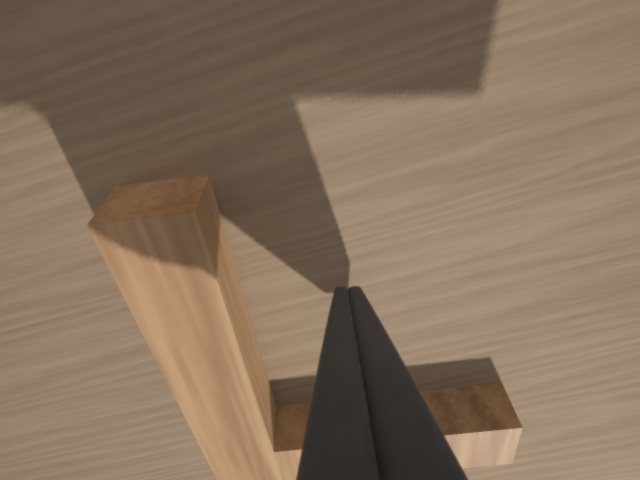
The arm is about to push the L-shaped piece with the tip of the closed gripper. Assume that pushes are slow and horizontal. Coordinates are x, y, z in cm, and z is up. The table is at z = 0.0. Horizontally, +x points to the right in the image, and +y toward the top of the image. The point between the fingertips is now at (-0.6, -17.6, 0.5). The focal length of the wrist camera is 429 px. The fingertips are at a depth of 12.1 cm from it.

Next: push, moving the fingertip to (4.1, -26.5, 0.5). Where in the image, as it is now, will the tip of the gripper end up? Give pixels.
(454, 460)

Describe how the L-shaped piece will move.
It slides, and turns clockwise by about 30° (seen from above).

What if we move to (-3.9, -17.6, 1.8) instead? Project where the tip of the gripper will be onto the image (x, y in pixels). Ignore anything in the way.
(223, 340)

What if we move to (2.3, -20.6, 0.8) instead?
(436, 374)

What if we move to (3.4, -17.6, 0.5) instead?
(487, 296)

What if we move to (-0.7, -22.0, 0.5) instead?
(341, 397)

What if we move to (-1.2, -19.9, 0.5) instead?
(324, 355)

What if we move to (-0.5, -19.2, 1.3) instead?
(350, 362)
